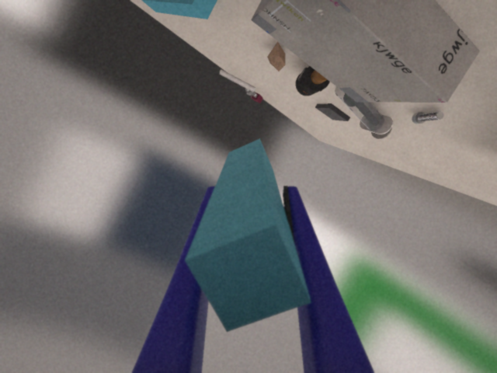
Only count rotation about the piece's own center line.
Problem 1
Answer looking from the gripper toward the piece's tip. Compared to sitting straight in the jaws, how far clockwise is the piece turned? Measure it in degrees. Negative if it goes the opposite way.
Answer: -24
